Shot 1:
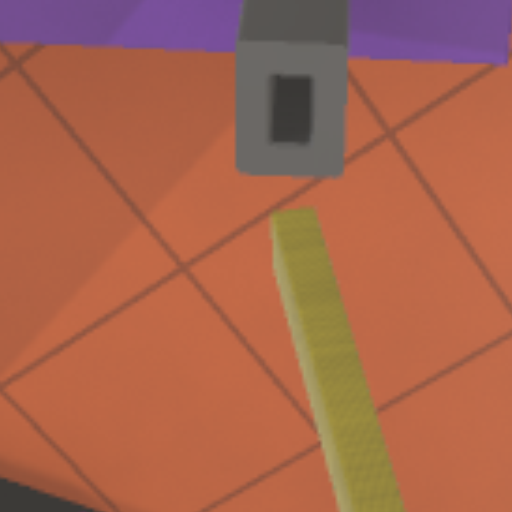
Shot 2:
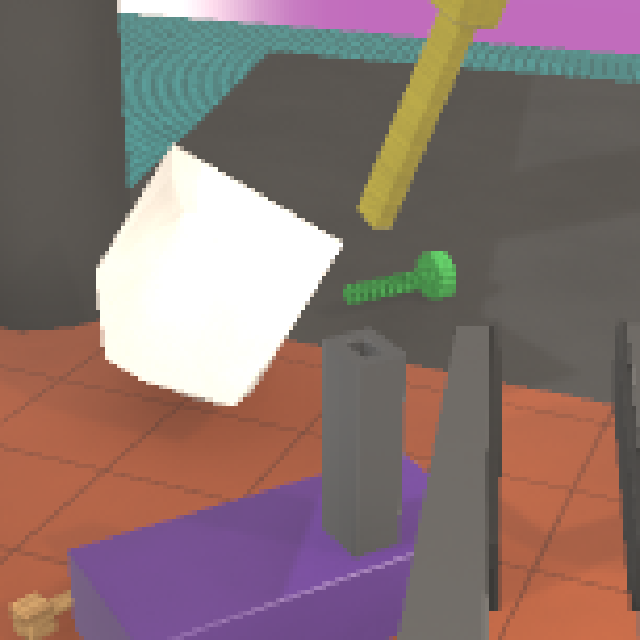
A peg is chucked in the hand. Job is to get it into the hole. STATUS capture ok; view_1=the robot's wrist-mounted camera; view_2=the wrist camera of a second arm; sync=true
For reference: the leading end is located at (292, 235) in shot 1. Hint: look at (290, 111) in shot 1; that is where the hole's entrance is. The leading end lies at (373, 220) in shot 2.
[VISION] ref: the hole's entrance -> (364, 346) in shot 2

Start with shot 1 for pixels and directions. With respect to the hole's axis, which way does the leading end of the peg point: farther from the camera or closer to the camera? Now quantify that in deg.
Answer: Closer, 14°
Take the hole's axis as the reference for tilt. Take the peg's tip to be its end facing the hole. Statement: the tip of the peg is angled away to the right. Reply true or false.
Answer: false
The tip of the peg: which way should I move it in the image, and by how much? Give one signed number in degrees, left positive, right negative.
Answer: -14°
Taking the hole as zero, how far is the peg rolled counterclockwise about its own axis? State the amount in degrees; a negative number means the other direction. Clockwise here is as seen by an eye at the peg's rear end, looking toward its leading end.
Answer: 3
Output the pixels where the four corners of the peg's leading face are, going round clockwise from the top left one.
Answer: (270, 209), (314, 203), (314, 260), (272, 266)
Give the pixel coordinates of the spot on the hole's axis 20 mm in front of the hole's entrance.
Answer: (284, 182)
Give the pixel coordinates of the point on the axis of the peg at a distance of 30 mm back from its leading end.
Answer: (351, 439)
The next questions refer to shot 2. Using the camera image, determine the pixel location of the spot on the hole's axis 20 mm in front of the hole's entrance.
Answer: (366, 269)
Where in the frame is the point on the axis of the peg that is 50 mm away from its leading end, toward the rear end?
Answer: (457, 21)
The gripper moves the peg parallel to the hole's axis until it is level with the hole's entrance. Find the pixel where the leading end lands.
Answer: (370, 346)
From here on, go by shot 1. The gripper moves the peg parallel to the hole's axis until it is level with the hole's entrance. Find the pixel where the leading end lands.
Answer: (302, 114)
